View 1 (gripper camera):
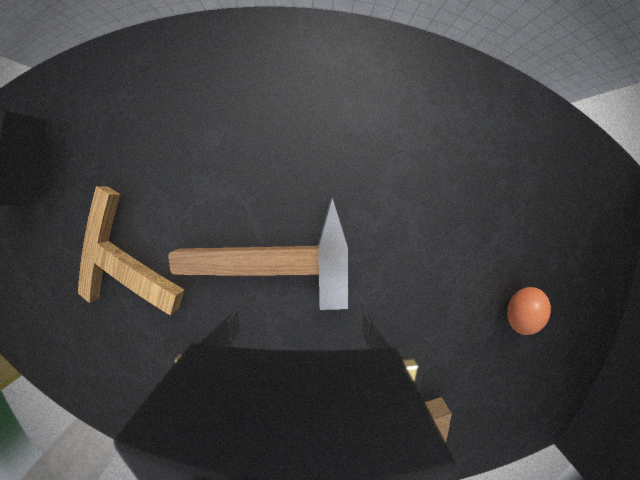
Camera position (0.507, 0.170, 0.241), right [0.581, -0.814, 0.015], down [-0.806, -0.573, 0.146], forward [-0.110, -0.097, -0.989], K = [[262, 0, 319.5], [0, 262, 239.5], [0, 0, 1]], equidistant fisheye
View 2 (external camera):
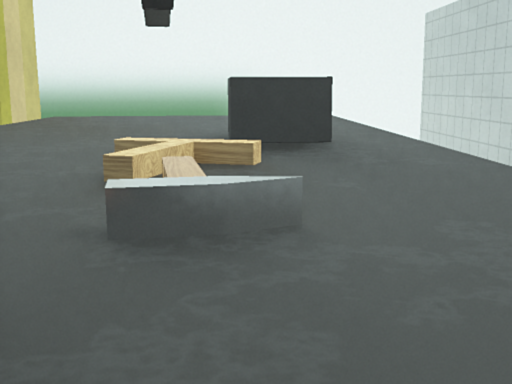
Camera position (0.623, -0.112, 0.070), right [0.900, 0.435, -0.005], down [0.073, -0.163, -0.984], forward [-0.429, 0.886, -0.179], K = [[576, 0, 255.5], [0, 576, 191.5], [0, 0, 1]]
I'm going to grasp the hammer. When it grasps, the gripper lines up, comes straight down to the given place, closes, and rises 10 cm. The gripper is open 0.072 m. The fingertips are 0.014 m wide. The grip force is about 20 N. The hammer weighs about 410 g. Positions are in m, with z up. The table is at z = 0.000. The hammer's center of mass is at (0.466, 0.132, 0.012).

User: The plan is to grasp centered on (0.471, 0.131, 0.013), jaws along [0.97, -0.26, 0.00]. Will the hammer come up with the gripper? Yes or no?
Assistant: Yes
